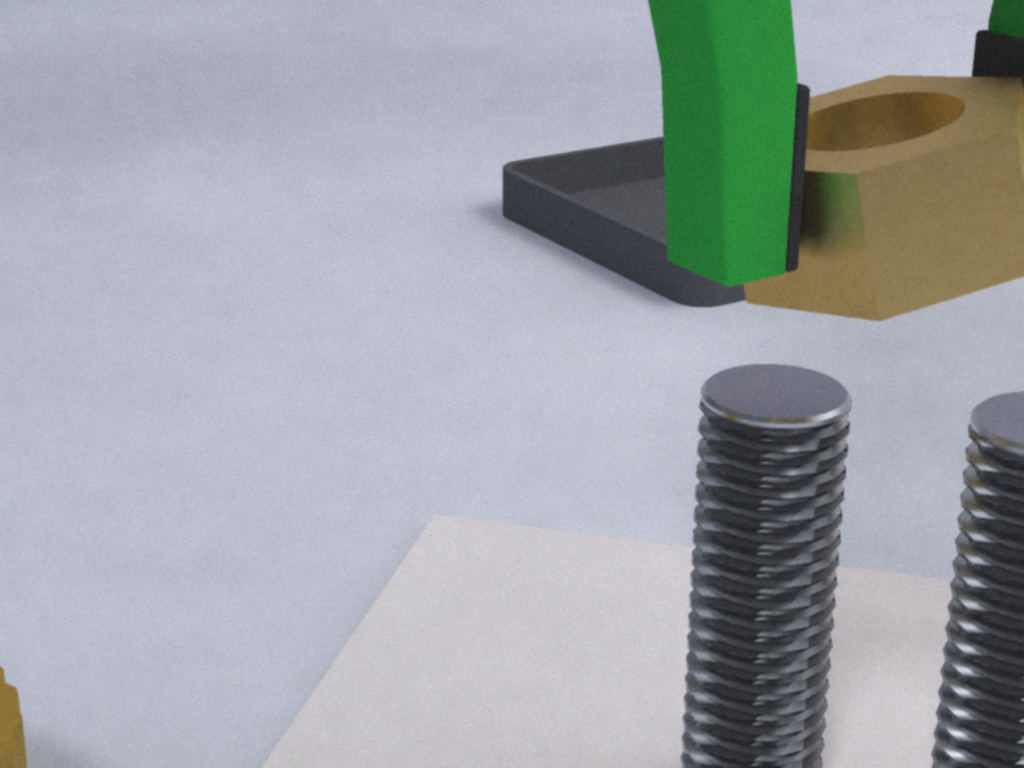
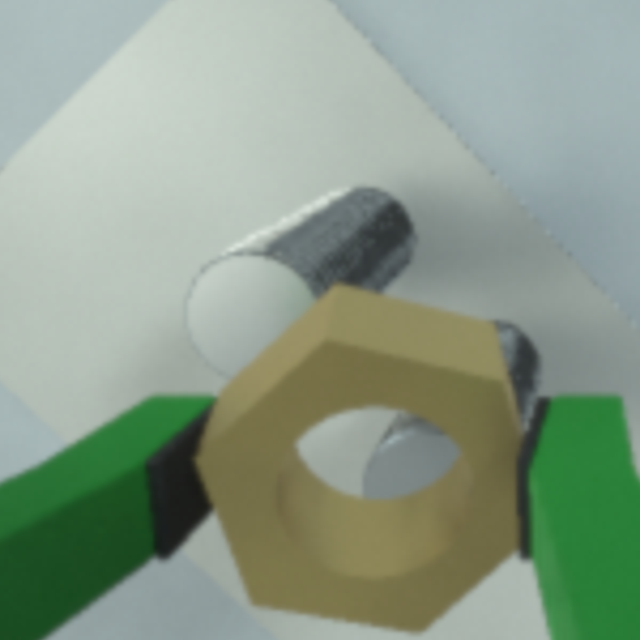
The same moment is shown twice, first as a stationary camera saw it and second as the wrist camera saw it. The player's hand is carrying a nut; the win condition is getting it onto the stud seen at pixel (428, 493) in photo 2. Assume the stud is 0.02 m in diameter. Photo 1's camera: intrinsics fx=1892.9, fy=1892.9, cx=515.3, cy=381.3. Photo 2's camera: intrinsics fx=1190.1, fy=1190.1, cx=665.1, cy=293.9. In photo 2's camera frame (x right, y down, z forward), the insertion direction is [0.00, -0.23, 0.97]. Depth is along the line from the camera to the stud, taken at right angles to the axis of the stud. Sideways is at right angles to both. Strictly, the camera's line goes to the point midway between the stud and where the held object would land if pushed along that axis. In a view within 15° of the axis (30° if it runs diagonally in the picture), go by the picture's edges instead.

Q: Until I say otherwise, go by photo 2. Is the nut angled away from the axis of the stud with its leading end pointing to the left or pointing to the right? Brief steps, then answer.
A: Leading end at (381, 423)
10 mm back along its center line: (378, 463)
If it were straight, that would be at (360, 453)
The difference has a component of 20.2 px to the right
At about 9.09 px/mm, that's 20.2 / 9.09 = 2.2 mm
Its tail end leans asin(2.2 / 10) = 13° that way, so its leading end points to the left
Final answer: Left

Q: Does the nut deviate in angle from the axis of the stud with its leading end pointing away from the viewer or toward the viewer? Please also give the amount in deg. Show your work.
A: Leading end at (381, 423)
10 mm back along its center line: (378, 463)
If it were straight, that would be at (360, 453)
The difference has a component of 1.1 px away from the viewer
At about 8.38 px/mm, that's 1.1 / 8.38 = 0.1 mm
Its tail end leans asin(0.1 / 10) = 1° that way, so its leading end points toward the viewer
Final answer: Toward, 1°

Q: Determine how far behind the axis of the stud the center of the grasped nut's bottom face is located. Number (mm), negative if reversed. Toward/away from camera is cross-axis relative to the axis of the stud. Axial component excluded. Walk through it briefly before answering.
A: Photo 2: leading end at (381, 423), stud at (428, 493)
Photo 1: leading end at (894, 260), stud at (775, 390)
Let g be the gap along the axis, d the offset away from photo 2's camera, and s the offset to the right in photo 2
s ≈ -9.8 mm
In photo 2 it looks -5.0 mm out along the axis: 0.43 g + 0.9 d + 0.06 s = -5.0
In photo 1 it looks 16.0 mm out along the axis: 0.92 g + 0.38 d - 0.07 s = 16.0
Solving: g = 23.3 mm, d = -16.0 mm
Final answer: -16.0

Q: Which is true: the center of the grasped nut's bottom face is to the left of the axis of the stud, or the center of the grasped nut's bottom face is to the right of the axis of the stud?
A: Left
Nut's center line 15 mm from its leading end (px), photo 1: (876, 137)
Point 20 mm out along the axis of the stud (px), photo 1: (785, 241)
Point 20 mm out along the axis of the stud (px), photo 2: (398, 556)
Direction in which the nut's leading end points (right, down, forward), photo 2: [-0.18, -0.34, 0.92]
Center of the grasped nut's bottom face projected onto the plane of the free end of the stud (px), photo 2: (419, 367)
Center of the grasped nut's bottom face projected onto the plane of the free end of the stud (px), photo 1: (878, 439)

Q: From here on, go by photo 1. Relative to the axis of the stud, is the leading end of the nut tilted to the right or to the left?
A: Right

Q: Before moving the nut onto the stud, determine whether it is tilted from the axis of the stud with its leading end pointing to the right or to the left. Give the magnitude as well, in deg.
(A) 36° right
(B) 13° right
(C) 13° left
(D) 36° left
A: B
